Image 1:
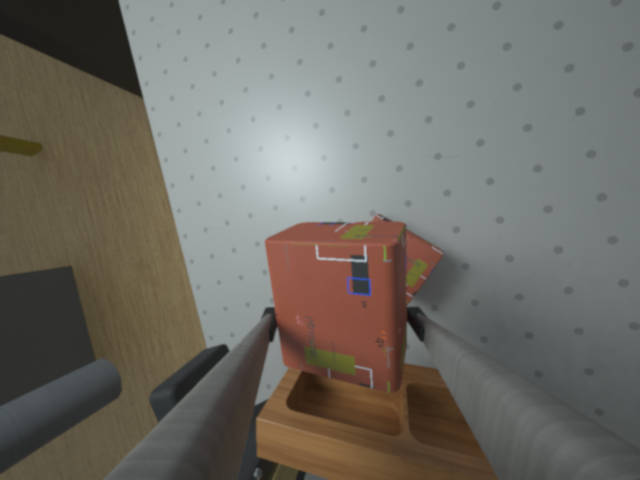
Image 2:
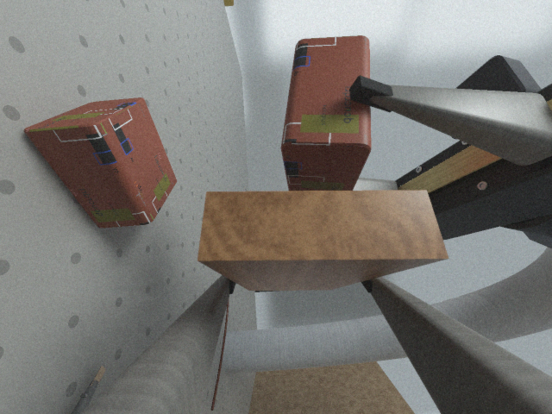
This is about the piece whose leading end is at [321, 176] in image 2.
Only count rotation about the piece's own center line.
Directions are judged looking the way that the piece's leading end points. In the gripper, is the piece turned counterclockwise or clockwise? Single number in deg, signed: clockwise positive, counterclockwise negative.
24
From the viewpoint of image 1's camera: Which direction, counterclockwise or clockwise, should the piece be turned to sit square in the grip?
counterclockwise
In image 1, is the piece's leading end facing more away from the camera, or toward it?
away
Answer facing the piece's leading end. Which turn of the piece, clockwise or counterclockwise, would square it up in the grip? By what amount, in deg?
clockwise, 24 degrees
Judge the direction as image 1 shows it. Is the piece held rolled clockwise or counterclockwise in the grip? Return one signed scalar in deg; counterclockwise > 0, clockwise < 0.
-24
